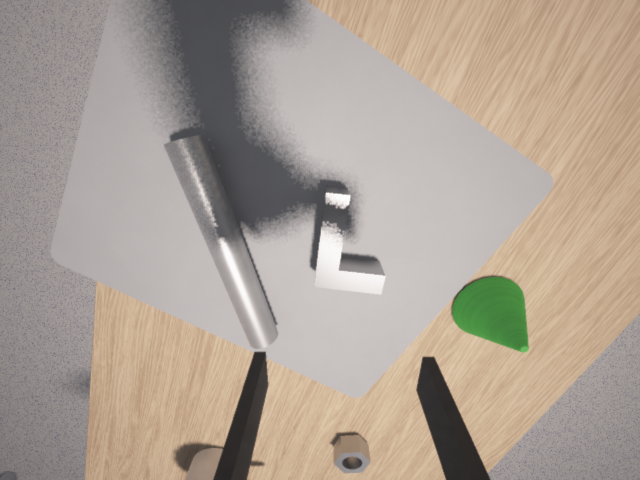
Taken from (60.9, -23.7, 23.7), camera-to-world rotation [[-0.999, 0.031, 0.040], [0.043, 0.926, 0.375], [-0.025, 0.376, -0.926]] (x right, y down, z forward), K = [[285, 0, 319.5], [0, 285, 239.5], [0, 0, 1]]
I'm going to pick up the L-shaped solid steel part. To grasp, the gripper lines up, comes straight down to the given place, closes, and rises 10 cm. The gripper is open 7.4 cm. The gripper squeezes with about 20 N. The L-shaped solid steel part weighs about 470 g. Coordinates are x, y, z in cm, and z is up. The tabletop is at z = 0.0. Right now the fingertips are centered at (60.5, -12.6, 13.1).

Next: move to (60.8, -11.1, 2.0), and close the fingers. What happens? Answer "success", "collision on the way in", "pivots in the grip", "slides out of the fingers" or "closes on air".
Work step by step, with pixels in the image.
Open fingertips: (291, 279) and (376, 281)
Their height above the table: 2.0 cm
Way in: a finger hits the L-shaped solid steel part at (377, 293).
Answer: collision on the way in

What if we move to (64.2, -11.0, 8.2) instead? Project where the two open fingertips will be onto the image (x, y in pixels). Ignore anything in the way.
(230, 327) and (339, 330)

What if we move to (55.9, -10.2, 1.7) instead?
(346, 285) and (430, 287)

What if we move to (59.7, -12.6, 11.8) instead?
(286, 347) and (426, 351)

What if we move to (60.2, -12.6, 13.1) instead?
(273, 366) and (424, 371)

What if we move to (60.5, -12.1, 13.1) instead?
(269, 374) and (418, 379)

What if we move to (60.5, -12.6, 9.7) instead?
(278, 322) and (401, 326)

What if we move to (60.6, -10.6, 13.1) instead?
(271, 395) and (414, 400)

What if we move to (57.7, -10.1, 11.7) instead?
(327, 380) and (458, 384)
